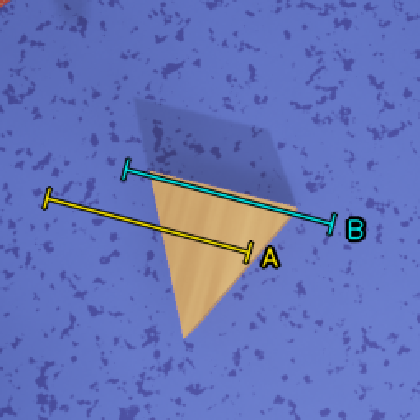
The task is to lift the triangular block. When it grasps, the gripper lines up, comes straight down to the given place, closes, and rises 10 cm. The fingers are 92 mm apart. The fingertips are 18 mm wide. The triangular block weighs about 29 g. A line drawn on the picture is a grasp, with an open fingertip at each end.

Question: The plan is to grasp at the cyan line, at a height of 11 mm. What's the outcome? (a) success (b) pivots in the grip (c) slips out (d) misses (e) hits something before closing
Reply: a
